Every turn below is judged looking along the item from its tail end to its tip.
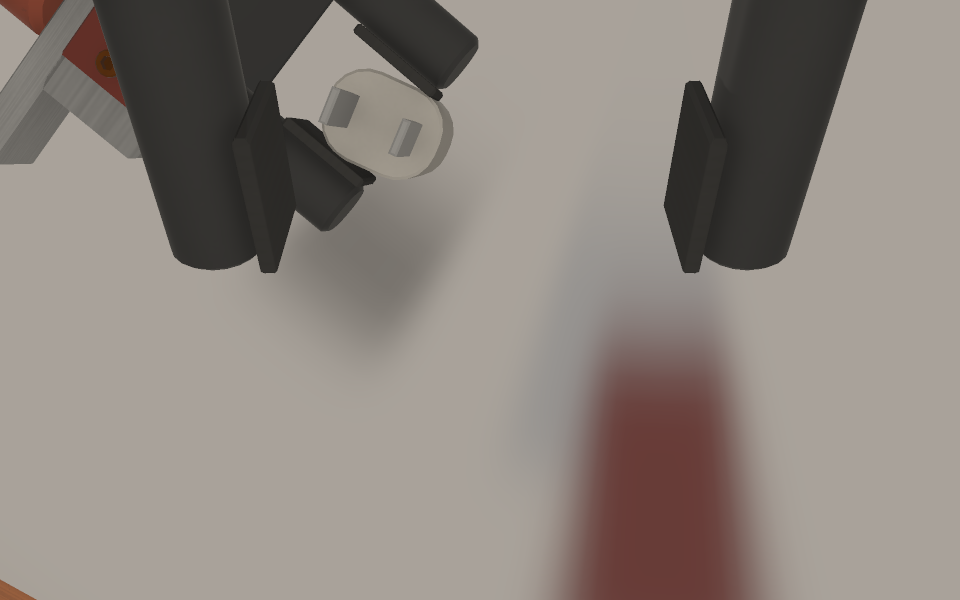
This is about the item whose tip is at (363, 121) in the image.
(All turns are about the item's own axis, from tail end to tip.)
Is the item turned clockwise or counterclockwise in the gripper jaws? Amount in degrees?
clockwise, 16°
